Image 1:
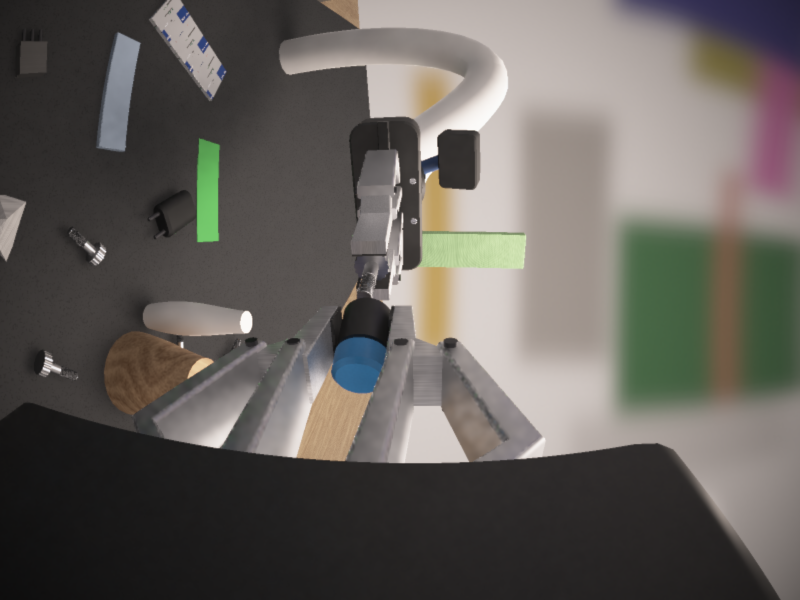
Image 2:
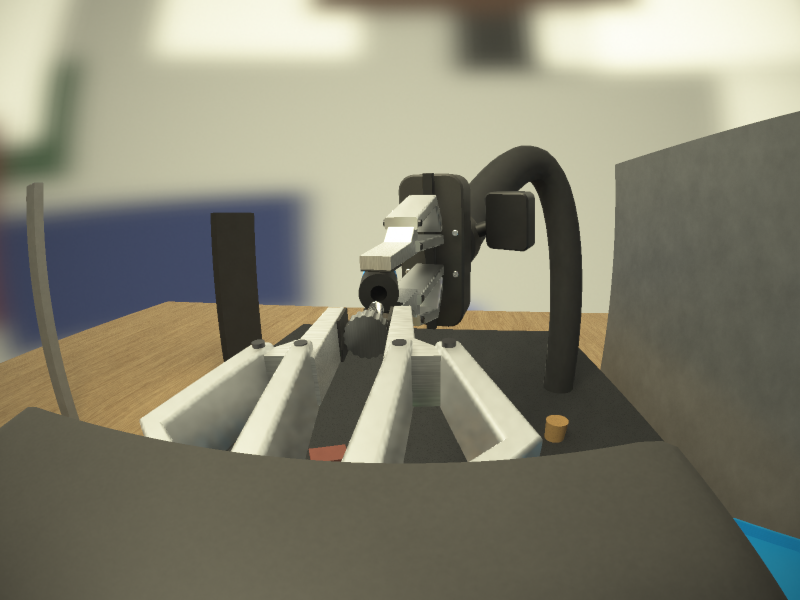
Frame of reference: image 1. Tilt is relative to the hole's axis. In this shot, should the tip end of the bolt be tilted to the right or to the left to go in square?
It should be tilted to the right.
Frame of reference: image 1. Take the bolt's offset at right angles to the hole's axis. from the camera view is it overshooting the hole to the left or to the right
to the left
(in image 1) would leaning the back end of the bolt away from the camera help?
no
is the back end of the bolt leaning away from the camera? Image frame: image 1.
yes
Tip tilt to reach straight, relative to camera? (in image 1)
5° away from the camera.
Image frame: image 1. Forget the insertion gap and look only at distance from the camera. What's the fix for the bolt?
Move it toward the camera.
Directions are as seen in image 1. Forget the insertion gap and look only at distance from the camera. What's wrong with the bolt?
Too far from the camera.
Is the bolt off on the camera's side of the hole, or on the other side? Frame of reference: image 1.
the other side
